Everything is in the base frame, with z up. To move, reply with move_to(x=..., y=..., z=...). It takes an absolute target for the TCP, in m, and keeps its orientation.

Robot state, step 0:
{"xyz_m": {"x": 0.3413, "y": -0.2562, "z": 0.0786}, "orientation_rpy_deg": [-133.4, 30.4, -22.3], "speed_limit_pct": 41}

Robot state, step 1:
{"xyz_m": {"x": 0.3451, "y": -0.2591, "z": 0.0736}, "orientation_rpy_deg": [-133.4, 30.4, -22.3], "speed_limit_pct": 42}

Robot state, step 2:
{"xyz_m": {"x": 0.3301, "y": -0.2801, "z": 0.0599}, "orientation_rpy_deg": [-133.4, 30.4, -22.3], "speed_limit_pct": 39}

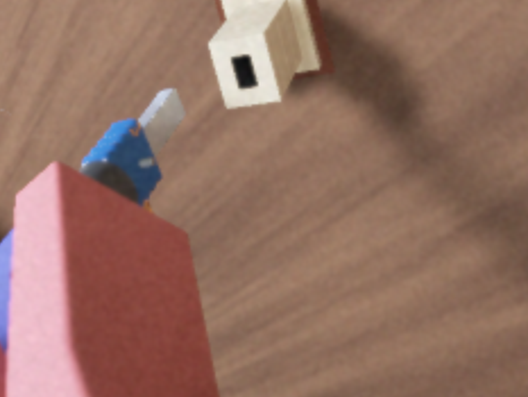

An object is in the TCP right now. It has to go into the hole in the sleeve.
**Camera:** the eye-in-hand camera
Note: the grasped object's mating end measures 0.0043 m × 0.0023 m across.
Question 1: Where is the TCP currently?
{"x": 0.3301, "y": -0.2801, "z": 0.0599}

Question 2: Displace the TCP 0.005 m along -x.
move_to(x=0.3251, y=-0.2801, z=0.0599)
